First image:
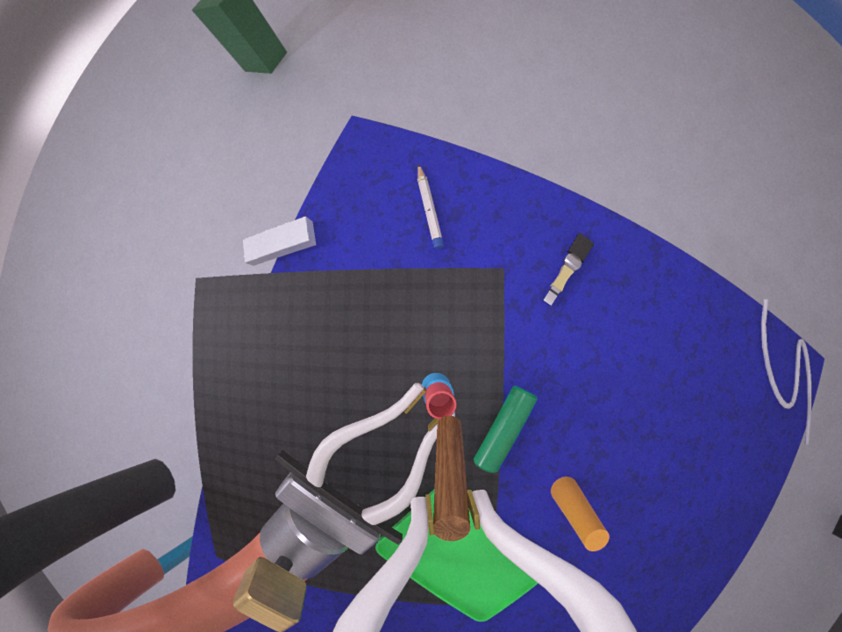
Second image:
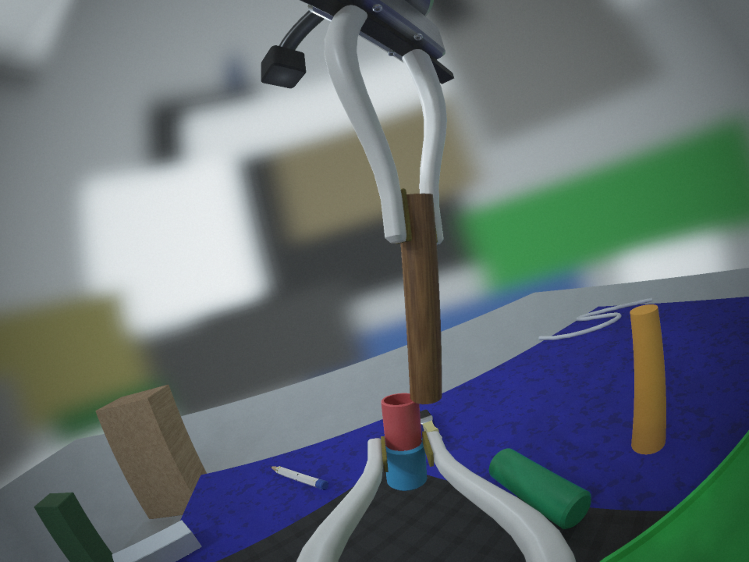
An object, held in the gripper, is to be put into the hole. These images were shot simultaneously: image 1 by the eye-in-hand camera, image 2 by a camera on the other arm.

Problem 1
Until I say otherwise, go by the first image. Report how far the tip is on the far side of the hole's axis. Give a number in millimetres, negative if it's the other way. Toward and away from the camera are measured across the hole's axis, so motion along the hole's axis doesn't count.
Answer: 14.4

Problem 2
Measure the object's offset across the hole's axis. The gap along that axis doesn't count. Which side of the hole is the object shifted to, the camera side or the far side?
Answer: The far side, 14.4 mm.

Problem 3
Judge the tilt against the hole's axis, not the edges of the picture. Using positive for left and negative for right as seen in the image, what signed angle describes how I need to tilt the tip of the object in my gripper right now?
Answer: 7°

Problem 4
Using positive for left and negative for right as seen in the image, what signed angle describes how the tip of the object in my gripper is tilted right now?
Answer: -7°

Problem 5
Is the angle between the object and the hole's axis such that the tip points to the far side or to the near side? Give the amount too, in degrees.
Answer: near side, 6°

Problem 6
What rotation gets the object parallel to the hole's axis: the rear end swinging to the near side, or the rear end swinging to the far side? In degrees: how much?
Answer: near side, 6°
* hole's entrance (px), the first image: [441, 405]
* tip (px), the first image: [449, 426]
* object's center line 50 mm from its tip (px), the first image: [450, 470]
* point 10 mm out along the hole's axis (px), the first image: [443, 410]
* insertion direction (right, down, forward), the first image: [-0.04, -0.06, 1.00]
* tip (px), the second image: [426, 396]
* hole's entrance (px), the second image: [399, 399]
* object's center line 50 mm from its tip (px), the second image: [421, 295]
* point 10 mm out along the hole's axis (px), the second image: [398, 380]
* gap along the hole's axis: 2.4 mm
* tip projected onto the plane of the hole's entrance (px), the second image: [426, 400]
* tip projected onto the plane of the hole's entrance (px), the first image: [448, 425]
